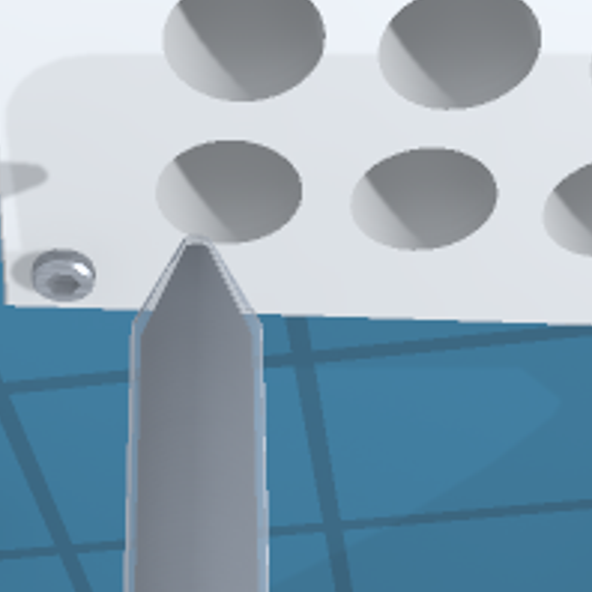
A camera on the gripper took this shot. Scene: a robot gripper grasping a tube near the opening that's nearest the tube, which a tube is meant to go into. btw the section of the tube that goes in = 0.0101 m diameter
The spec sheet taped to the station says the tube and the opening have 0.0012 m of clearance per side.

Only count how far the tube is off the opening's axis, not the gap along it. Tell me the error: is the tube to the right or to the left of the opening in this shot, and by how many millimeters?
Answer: To the left, 2.7 millimeters

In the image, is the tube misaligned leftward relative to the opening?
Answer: Yes

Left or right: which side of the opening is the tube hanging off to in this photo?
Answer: left

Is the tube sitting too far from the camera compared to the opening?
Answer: No
